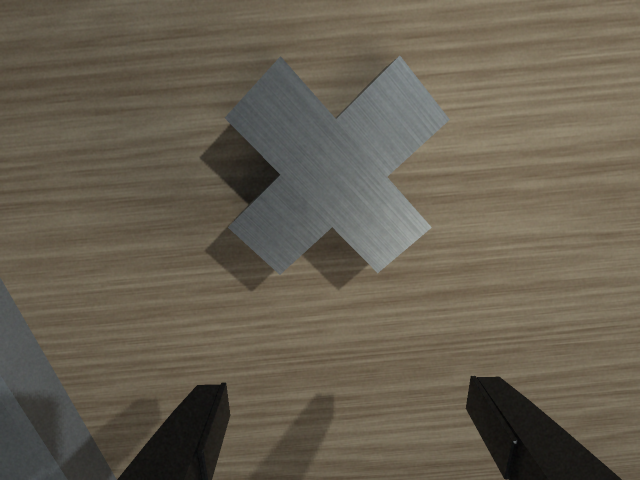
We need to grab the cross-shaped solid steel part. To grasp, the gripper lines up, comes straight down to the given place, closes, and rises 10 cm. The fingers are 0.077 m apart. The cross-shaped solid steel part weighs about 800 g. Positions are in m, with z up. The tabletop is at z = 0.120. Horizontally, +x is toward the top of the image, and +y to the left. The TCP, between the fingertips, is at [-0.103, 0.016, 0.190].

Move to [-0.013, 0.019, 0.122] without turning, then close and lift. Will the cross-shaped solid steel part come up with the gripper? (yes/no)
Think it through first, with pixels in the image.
Open fingertips: [239, 109] and [419, 106]
Their height above the table: 0.002 m
Way in: a finger hits the cross-shaped solid steel part at [435, 102].
Answer: no

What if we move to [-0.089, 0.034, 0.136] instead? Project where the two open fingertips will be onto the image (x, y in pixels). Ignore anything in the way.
[212, 286] and [380, 282]

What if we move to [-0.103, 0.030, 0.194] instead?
[176, 410] and [426, 403]

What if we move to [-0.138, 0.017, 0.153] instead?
[251, 399] and [419, 394]

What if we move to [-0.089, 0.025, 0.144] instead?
[228, 292] and [404, 288]

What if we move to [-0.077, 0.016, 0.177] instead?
[231, 307] and [460, 301]

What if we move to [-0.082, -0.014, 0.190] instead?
[321, 341] and [573, 335]
